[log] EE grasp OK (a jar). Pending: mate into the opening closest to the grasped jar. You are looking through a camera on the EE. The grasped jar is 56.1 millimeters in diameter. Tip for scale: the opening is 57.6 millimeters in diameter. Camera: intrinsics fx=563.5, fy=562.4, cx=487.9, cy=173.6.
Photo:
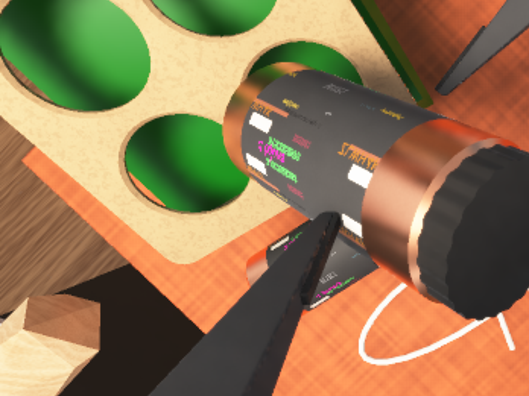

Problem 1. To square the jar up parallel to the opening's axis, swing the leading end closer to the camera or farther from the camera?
closer
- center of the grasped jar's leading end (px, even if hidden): (284, 123)
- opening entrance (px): (306, 99)
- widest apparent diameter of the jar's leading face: 117 px
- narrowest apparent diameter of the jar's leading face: 104 px
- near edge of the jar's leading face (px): (284, 65)
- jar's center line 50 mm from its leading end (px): (348, 156)
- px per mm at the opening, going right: 2.1
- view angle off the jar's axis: 32 deg
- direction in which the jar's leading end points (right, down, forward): [-0.72, -0.31, 0.61]
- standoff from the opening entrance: 30.1 mm
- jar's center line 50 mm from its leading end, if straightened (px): (276, 177)
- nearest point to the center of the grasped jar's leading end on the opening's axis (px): (304, 123)
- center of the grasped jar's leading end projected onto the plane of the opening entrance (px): (287, 99)
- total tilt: 32 deg
